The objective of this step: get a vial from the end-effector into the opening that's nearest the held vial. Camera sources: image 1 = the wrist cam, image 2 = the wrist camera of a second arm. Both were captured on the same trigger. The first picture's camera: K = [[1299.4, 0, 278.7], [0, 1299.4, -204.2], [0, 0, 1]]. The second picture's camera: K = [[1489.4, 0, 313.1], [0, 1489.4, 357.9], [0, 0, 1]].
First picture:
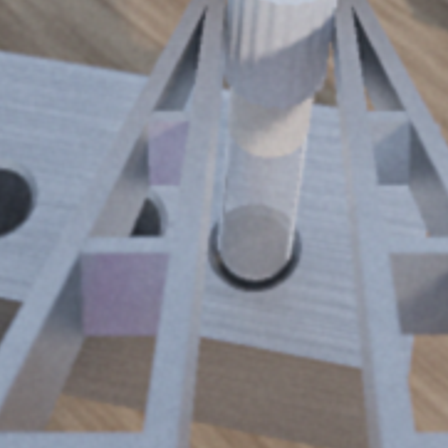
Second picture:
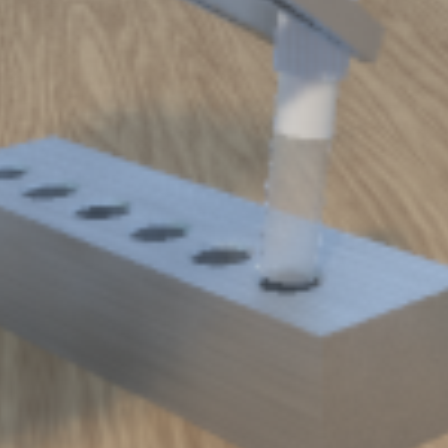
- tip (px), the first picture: (254,249)
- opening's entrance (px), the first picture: (254,247)
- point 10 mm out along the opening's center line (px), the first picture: (253,200)
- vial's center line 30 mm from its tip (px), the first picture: (274,65)
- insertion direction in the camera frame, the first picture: [0.00, 0.74, 0.68]
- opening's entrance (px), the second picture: (289,279)
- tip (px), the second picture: (286,276)
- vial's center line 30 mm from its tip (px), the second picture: (310,68)
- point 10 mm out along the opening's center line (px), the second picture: (287,213)
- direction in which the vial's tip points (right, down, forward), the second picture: [-0.12, 0.93, 0.35]
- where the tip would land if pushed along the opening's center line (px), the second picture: (286,280)
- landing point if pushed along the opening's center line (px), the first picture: (254,252)
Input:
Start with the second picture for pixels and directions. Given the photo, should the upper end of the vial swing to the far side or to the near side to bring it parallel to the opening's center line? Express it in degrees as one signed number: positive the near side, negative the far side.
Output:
3
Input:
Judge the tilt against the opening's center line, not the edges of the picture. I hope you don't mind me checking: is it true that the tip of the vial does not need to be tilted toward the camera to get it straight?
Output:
Yes
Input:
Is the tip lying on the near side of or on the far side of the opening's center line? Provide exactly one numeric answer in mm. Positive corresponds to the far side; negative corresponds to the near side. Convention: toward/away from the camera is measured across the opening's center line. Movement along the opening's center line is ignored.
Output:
-0.6
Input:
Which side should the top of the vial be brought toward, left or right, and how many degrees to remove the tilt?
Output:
Left, 8°
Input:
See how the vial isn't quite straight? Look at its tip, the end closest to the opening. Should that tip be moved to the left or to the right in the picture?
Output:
Right
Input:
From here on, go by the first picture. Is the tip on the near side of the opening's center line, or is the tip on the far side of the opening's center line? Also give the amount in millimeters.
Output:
near side, 0.7 mm
